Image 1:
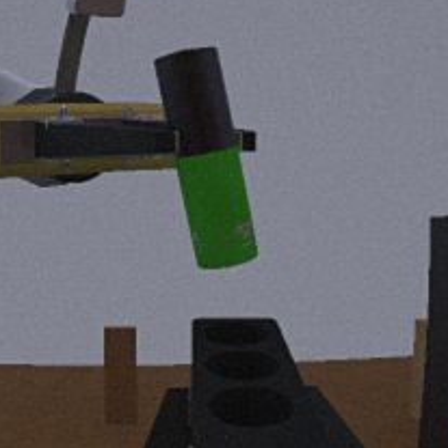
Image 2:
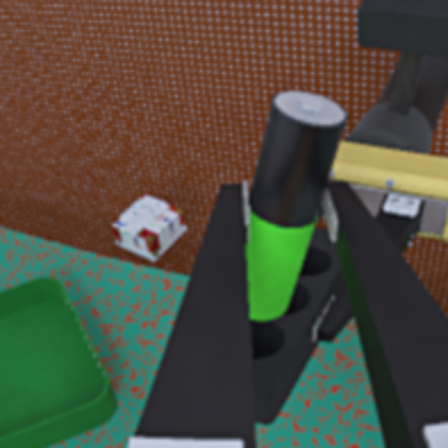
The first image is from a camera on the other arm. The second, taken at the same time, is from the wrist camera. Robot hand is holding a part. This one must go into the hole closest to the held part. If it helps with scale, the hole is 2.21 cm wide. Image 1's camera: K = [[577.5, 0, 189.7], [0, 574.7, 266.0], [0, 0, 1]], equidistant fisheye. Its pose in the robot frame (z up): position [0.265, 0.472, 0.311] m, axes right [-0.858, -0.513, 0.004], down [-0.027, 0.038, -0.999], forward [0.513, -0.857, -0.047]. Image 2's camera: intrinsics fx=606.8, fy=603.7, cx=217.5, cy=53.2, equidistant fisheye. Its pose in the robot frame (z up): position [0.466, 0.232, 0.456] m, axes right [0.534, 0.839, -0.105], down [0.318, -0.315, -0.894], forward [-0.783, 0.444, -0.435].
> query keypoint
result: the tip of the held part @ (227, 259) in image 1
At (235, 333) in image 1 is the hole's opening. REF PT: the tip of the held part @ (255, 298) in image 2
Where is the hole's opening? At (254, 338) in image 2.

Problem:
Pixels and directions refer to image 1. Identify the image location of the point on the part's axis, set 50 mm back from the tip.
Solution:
(197, 113)
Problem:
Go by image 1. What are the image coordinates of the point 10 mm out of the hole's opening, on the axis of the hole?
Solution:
(236, 305)
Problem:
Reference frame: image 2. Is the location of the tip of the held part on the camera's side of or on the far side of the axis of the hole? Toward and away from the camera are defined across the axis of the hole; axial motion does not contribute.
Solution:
camera's side
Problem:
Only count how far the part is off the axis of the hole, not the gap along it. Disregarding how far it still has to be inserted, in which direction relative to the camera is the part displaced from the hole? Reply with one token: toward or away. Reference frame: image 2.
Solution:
toward
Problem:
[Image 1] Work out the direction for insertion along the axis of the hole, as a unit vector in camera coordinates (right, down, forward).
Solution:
[0.00, 0.97, 0.24]
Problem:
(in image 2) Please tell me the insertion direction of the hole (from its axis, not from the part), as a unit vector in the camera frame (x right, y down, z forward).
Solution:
[0.01, 0.96, 0.28]
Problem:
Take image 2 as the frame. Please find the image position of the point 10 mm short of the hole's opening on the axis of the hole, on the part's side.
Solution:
(254, 317)
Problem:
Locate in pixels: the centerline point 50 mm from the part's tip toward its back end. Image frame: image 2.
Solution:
(292, 170)
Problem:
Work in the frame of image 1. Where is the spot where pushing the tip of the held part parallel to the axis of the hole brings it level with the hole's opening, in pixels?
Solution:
(226, 327)
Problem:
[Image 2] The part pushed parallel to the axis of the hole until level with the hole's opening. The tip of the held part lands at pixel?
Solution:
(254, 350)
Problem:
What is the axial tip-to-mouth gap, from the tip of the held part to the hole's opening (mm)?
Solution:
24 mm
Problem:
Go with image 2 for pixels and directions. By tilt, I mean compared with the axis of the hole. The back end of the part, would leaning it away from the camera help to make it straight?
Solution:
Yes
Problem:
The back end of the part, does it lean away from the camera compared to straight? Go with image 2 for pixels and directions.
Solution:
No
